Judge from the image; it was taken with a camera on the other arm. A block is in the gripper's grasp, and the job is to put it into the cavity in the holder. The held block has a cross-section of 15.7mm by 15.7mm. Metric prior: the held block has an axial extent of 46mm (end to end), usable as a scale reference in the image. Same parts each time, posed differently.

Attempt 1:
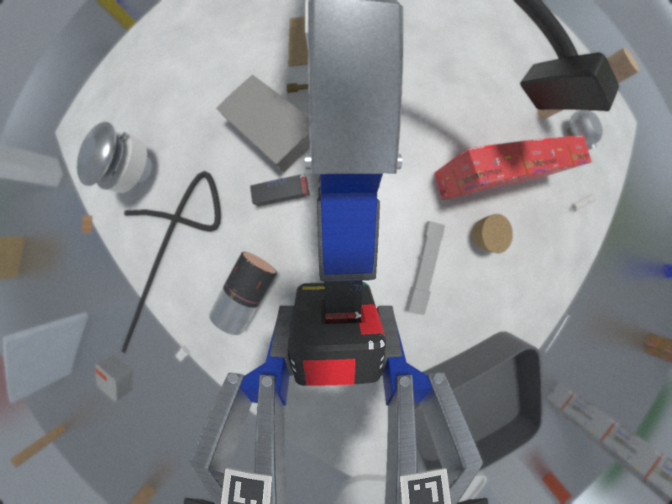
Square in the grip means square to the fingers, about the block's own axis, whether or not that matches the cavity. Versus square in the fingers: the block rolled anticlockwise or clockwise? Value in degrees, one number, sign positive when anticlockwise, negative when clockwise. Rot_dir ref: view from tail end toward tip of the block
0

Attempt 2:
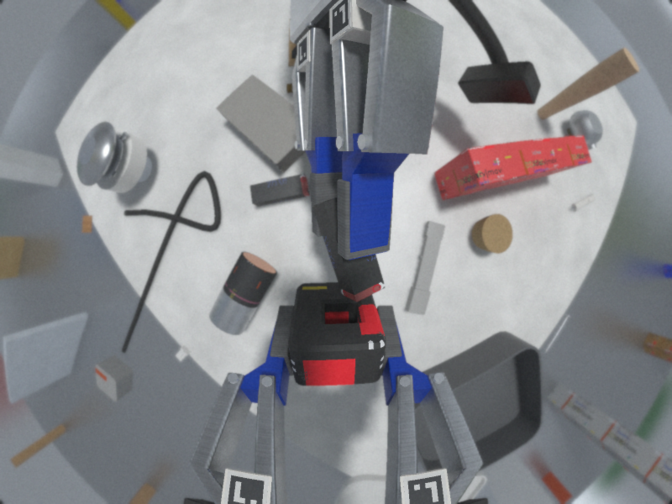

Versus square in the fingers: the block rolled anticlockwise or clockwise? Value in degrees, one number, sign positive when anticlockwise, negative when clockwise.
2

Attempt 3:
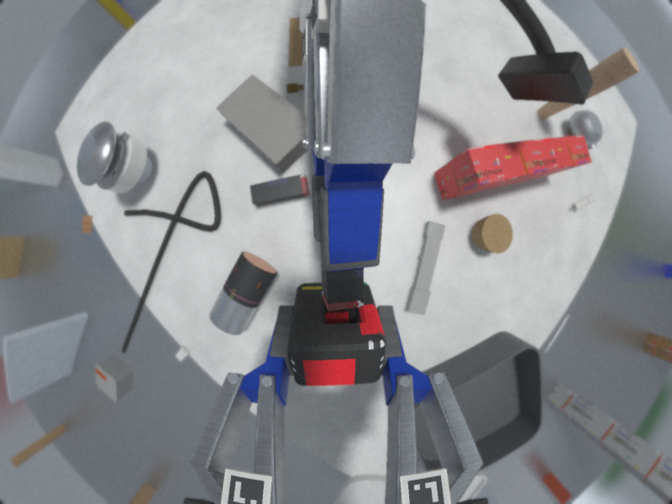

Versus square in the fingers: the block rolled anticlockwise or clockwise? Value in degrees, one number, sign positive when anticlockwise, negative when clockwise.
0

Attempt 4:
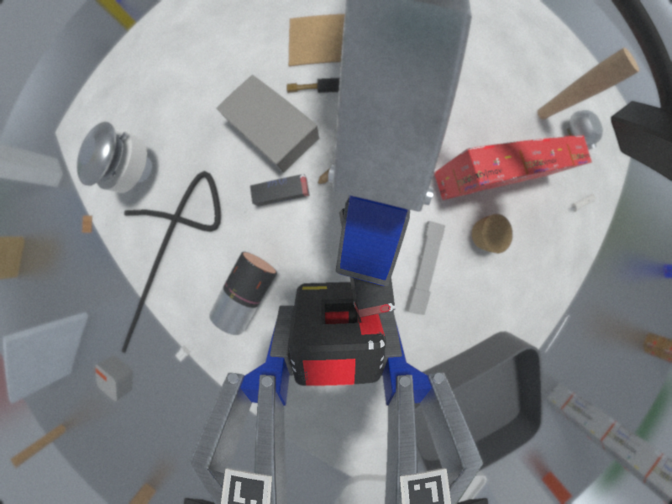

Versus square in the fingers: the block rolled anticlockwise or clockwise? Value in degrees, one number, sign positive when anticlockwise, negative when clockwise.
26
